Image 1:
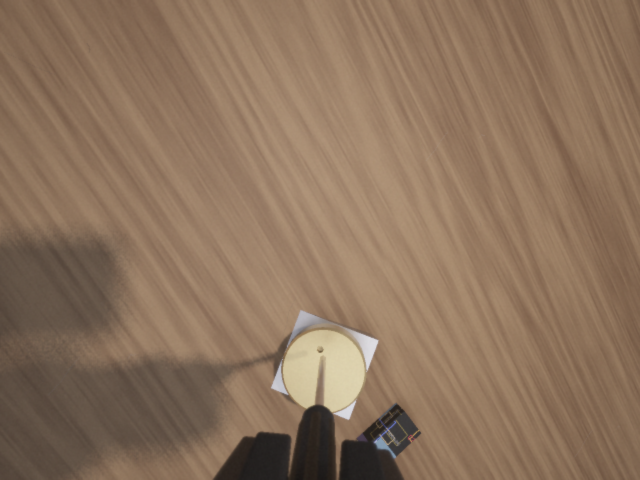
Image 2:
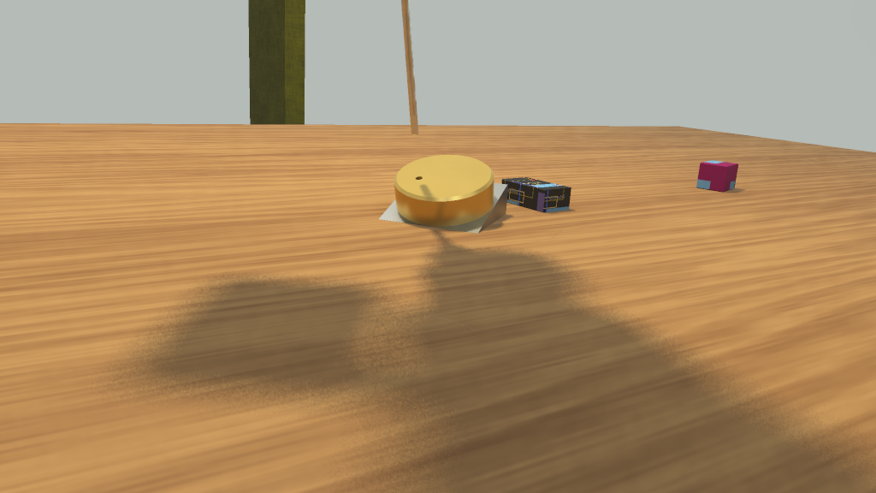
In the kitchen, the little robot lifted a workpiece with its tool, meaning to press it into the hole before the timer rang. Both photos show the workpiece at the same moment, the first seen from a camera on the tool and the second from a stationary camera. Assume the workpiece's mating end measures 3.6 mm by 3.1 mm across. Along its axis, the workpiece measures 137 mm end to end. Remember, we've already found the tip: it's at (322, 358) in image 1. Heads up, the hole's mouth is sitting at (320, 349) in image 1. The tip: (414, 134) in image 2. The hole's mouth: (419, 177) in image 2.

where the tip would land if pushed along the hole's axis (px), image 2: (418, 175)
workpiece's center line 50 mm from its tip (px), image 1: (320, 389)

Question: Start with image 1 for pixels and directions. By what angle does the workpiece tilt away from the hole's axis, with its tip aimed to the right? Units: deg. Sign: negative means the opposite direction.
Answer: -1.4

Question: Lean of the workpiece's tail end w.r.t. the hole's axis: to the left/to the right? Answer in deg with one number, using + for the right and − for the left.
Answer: 1.4
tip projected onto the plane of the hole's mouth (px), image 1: (324, 349)

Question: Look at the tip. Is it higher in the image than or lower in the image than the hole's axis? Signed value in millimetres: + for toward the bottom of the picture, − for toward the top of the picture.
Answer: 0
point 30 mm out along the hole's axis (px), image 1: (317, 362)

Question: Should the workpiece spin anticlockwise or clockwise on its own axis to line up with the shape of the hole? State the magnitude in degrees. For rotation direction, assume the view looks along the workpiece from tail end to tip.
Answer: Unclear from this view: somewhere between 23.0° clockwise and 16.0° anticlockwise. A closer look or another angle would help.
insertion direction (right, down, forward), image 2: [0.06, 0.84, 0.54]
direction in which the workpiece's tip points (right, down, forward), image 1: [0.03, 0.05, 1.00]
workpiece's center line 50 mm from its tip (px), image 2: (407, 28)
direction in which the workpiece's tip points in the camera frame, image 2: [0.05, 0.85, 0.52]
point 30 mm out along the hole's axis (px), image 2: (414, 121)

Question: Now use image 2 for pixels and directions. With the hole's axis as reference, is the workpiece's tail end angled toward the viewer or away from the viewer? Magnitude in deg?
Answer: away, 1.4°
